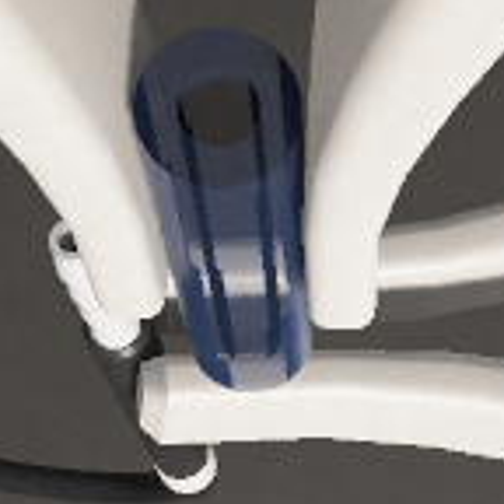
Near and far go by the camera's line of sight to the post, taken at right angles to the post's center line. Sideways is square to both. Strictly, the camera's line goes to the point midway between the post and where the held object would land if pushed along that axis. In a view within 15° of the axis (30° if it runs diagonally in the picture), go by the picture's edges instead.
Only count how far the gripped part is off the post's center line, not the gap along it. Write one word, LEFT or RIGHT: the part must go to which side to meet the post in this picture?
LEFT
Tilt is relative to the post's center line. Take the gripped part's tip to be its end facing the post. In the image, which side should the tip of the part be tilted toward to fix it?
Right
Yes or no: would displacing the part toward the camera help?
No
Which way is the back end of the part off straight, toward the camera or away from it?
Toward the camera, by 3°.
